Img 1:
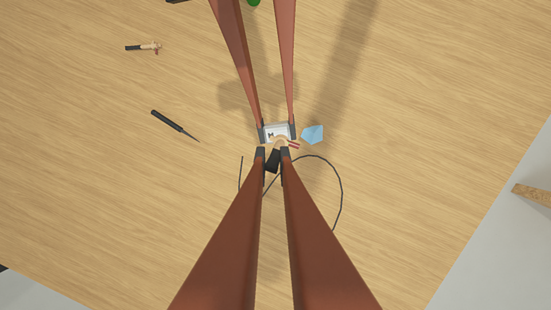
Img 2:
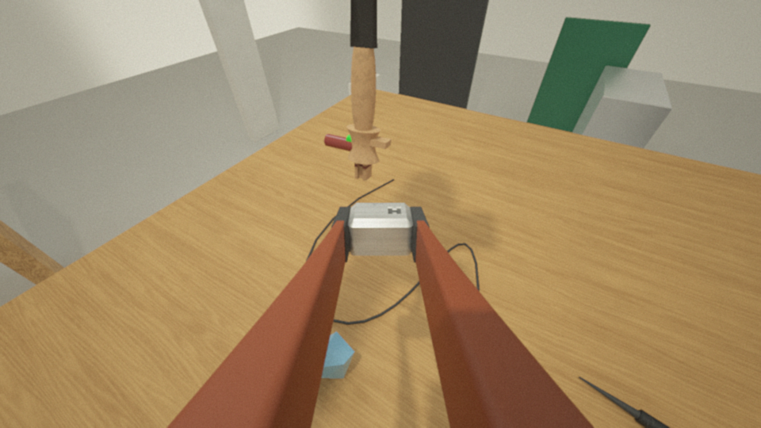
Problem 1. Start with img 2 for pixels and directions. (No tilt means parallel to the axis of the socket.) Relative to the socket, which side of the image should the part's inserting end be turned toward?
Right
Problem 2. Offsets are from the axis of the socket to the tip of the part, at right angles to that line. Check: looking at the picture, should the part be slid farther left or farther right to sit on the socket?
Farther right
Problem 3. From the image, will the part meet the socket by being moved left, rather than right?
No
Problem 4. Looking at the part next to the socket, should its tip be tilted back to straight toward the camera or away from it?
Its tip should be tilted back toward the camera.
